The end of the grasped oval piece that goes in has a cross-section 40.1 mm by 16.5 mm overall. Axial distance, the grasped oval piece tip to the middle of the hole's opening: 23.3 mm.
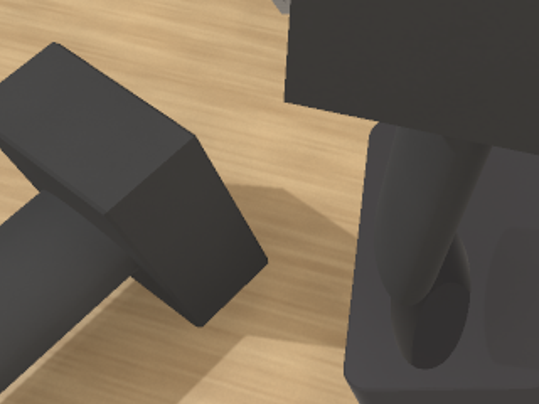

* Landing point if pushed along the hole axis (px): (427, 283)
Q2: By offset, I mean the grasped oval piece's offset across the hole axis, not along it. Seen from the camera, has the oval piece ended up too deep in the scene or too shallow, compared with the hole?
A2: Too deep
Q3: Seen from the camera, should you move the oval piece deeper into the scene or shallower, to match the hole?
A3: Shallower
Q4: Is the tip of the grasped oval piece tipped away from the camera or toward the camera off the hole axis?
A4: Away
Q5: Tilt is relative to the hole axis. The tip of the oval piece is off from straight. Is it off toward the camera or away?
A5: away
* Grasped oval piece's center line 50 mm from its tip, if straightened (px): (359, 58)
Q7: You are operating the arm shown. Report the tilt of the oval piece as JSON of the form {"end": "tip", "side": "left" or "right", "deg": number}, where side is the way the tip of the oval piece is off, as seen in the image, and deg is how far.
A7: {"end": "tip", "side": "left", "deg": 18.7}
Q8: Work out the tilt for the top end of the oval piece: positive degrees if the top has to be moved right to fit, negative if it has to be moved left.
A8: -18.7°
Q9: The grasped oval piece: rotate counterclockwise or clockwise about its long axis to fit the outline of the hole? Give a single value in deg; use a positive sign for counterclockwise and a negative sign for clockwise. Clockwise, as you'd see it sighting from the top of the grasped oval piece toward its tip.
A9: -0.3
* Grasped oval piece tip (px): (410, 228)
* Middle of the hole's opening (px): (430, 292)
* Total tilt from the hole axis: 20.8°
